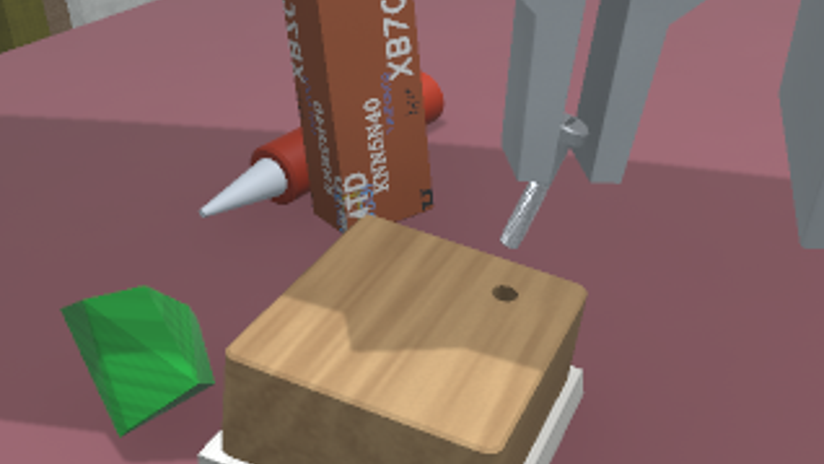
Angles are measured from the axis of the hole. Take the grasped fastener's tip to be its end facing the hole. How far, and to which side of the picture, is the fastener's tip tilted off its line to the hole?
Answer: 15° to the left
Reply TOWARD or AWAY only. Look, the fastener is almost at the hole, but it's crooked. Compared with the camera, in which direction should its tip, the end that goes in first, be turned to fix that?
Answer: AWAY
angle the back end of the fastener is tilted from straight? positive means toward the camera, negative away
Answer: -4°
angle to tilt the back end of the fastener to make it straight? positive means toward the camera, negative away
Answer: +4°
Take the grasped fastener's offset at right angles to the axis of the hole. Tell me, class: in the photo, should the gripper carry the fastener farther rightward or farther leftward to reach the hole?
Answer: It should carry it farther rightward.
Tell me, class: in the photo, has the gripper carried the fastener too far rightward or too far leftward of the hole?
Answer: It has carried it too far leftward.
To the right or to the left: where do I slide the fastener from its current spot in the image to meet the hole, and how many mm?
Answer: To the right, 1 mm
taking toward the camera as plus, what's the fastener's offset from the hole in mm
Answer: -3 mm
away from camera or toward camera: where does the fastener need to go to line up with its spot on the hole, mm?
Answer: toward camera, 3 mm
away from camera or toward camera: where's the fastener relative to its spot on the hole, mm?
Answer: away from camera, 3 mm
